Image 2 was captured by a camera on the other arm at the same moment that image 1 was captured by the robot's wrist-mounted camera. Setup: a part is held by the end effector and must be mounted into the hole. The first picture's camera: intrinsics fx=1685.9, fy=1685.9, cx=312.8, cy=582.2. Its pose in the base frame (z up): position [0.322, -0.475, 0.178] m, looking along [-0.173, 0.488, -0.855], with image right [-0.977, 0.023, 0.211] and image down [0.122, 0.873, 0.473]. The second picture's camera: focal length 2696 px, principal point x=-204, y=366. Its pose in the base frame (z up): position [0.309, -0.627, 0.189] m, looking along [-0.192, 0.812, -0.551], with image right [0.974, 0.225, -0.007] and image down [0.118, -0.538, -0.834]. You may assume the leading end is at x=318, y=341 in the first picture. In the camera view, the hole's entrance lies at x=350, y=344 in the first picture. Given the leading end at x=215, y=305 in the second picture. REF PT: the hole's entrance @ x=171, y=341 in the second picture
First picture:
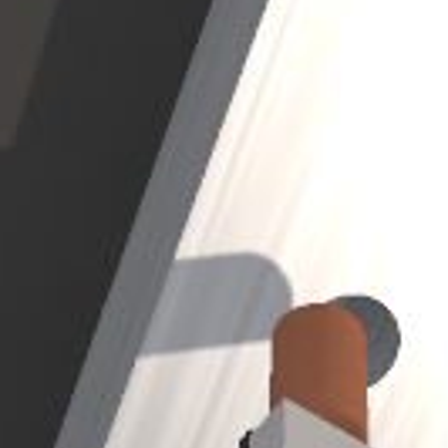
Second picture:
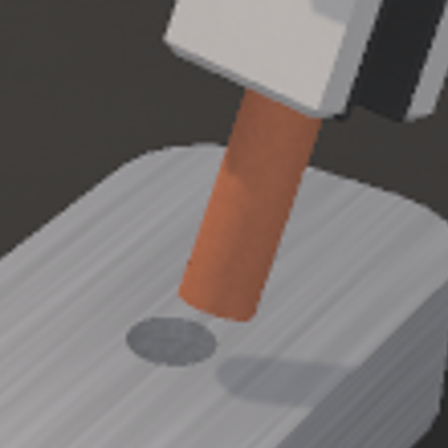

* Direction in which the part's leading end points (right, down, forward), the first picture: [0.00, -0.71, 0.70]
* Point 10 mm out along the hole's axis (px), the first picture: x=382, y=394
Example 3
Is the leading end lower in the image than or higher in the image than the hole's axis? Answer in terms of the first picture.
Higher
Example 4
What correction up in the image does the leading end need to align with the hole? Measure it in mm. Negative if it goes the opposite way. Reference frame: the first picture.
-2.7
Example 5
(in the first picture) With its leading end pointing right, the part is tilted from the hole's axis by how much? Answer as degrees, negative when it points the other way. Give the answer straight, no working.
12
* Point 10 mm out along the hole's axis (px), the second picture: x=179, y=241
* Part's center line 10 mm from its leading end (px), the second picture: x=253, y=194
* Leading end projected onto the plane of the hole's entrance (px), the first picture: x=301, y=313
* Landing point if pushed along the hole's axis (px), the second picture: x=210, y=363
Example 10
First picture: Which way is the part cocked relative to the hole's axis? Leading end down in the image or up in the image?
Up
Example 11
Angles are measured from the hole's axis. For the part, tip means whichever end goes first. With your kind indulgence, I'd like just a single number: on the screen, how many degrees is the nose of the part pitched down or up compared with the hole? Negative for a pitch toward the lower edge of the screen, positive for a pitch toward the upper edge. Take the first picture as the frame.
+16°
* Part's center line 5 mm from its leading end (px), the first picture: x=318, y=386
